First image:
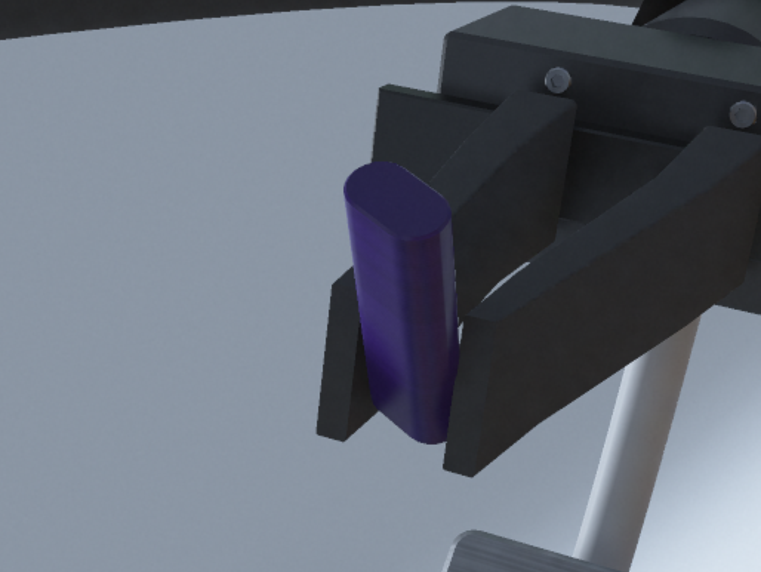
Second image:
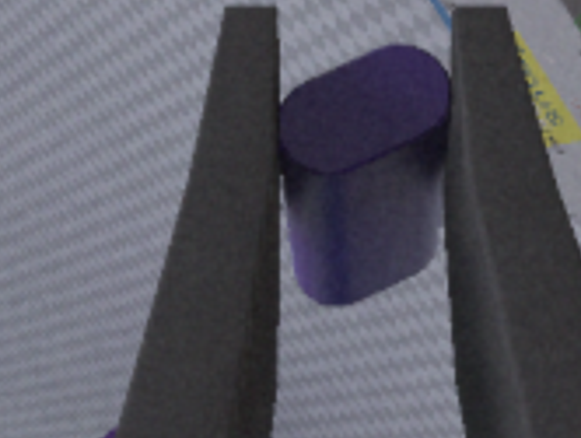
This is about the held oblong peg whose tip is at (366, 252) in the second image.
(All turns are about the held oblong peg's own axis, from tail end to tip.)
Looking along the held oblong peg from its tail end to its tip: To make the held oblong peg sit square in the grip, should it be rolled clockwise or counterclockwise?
Clockwise
